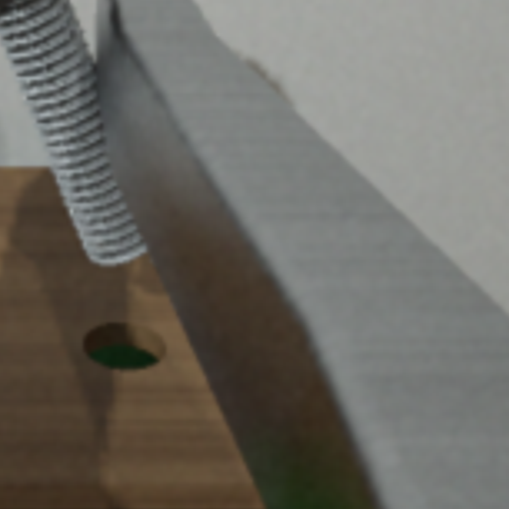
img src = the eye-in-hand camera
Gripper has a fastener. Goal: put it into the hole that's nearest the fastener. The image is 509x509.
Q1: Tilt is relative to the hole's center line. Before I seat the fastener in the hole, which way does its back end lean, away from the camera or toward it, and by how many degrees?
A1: Toward the camera, by 3 degrees.
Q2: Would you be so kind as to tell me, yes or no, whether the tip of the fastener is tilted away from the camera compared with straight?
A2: Yes
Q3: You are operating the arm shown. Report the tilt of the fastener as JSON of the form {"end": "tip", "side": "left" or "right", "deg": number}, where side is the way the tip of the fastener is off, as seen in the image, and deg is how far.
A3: {"end": "tip", "side": "right", "deg": 21}
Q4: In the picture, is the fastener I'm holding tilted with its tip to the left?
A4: No
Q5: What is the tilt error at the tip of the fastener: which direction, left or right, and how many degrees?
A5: Right, 21°
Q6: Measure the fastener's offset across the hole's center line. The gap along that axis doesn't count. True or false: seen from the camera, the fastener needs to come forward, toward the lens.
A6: True
